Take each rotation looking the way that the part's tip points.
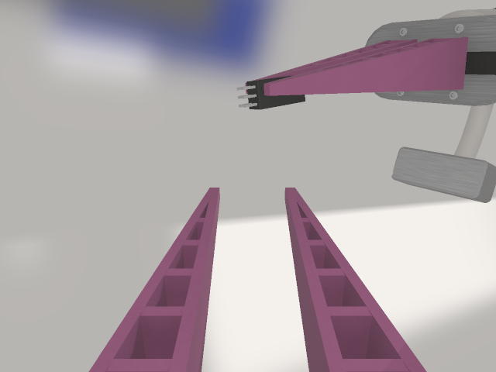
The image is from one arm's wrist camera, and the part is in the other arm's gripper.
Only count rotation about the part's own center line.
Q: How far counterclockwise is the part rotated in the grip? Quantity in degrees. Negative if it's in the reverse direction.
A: -4.2
